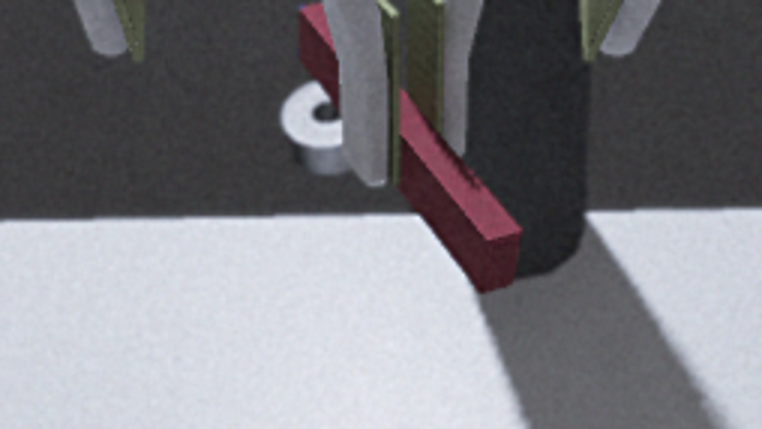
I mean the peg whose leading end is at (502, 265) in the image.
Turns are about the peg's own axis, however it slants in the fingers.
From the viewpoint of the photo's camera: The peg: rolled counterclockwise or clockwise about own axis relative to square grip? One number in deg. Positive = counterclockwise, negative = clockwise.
-3
